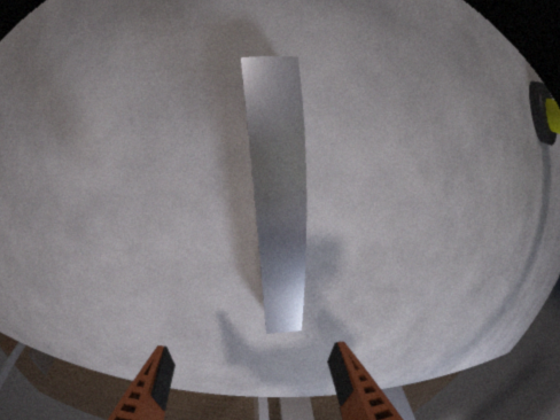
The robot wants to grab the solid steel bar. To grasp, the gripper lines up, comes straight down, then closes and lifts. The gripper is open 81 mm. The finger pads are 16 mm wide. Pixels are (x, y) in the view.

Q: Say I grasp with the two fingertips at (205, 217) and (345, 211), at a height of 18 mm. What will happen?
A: It's held firmly, and lifts cleanly.
